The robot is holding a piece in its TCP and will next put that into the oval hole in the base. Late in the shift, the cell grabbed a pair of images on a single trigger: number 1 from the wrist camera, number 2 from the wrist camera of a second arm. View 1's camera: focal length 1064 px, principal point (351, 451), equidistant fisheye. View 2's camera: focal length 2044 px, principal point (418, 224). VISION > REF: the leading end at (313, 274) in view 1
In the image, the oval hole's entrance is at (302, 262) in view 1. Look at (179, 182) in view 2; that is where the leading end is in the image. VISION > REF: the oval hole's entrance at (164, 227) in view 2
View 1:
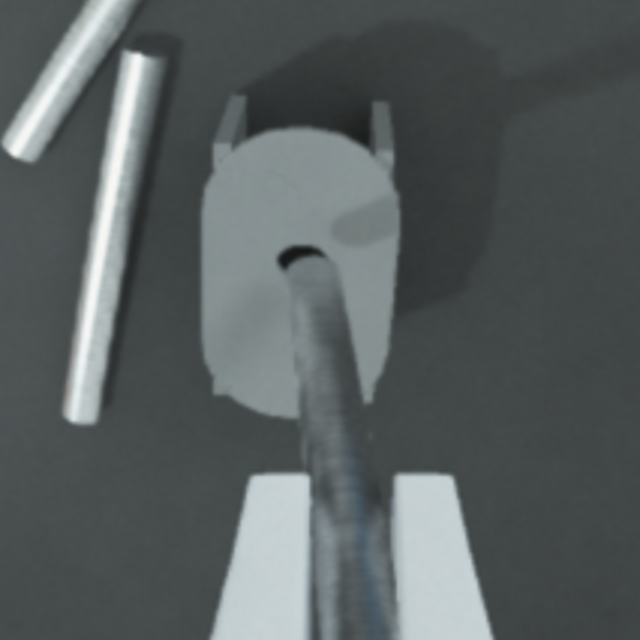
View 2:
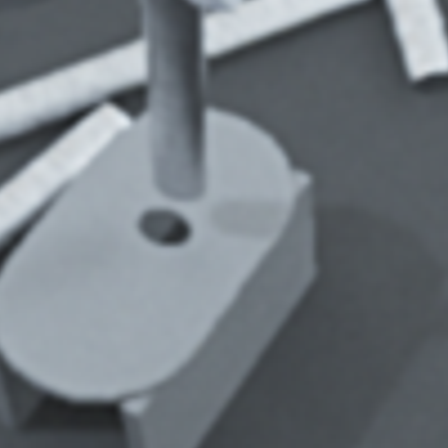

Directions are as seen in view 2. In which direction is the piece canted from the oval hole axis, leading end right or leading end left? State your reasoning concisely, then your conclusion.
Leading end at (179, 182)
30 mm back along its center line: (175, 71)
If it were straight, that would be at (162, 58)
The difference has a component of 11.5 px right
At about 7.12 px/mm, that's 11.5 / 7.12 = 1.6 mm
Its rear end leans asin(1.6 / 30) = 3° that way, so its leading end points left
Answer: Left

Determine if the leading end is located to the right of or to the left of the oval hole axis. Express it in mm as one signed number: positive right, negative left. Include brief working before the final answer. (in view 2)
Leading end at (179, 182), oval hole at (164, 227)
Gap along the axis ≈ 10.1 mm
Pushed straight in, it lands at (184, 219)
Its miss has a component of 21.0 px right
Scale that way ≈ 6.39 px/mm
Offset = 21.0 / 6.39 = 3.3 mm
Answer: 3.3

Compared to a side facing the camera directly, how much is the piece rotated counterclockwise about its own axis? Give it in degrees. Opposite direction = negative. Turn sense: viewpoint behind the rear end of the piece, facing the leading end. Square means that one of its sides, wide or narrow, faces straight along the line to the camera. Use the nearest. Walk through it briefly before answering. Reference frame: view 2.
Across its leading end, its midline runs from (154, 170) to (205, 194)
Square to the camera, that would run from (150, 183) to (208, 181)
So it's rolled about 30° clockwise
Answer: -30

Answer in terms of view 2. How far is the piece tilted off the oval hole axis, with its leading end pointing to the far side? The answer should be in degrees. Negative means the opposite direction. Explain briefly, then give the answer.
Leading end at (179, 182)
30 mm back along its center line: (175, 71)
If it were straight, that would be at (162, 58)
The difference has a component of 13.9 px to the near side
At about 5.5 px/mm, that's 13.9 / 5.5 = 2.5 mm
Its rear end leans asin(2.5 / 30) = 5° that way, so its leading end points to the far side
Answer: 5
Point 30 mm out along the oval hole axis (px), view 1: (295, 348)
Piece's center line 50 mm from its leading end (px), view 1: (338, 460)
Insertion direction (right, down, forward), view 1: [0.00, -0.58, 0.81]
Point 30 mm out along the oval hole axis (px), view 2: (146, 110)
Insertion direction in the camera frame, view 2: [-0.01, 0.57, 0.82]
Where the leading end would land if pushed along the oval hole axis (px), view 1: (315, 249)
